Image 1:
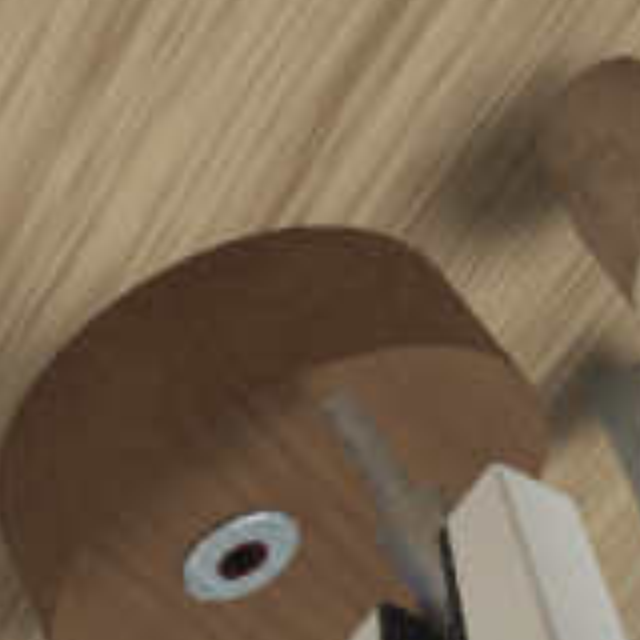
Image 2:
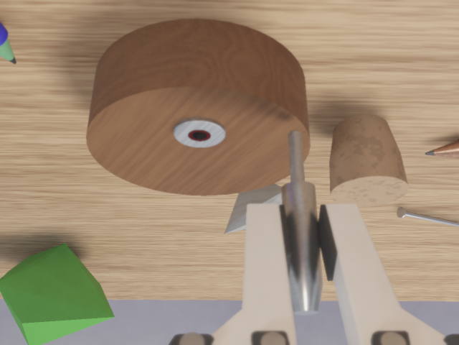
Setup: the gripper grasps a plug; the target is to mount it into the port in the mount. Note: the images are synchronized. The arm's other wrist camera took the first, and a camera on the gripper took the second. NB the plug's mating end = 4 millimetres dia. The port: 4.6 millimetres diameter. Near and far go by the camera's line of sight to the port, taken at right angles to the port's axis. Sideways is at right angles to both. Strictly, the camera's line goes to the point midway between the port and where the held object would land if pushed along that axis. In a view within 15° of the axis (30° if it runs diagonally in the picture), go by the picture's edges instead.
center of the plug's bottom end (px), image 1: [334, 400]
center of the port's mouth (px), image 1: [243, 560]
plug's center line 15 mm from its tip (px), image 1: [399, 496]
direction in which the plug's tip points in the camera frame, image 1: [-0.42, -0.70, 0.58]
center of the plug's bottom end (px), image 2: [294, 132]
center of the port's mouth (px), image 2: [199, 135]
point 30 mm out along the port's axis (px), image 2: [196, 227]
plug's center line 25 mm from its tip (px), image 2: [299, 211]
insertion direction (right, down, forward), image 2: [0.00, -0.90, 0.44]
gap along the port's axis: 2.5 mm
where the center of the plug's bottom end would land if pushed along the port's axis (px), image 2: [294, 125]
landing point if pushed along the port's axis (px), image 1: [324, 386]
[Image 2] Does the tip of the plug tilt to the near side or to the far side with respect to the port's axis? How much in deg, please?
0°
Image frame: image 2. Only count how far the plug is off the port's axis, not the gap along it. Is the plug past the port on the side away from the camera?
No
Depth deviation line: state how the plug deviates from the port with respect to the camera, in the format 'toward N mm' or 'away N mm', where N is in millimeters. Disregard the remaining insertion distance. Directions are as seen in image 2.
toward 5.0 mm
